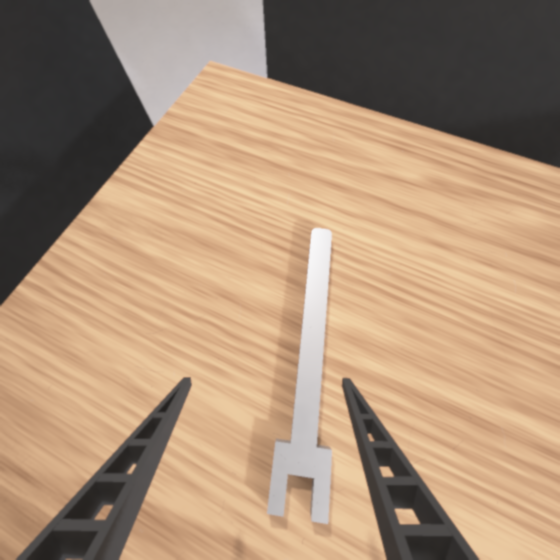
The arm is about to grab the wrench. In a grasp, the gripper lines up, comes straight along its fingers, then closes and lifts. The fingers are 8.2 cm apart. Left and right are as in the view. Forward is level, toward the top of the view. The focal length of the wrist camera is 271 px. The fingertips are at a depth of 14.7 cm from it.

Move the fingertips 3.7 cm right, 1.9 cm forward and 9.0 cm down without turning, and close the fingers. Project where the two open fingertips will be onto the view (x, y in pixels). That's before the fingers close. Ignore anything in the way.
(268, 357) and (362, 358)

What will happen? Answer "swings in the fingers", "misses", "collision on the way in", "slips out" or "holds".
holds
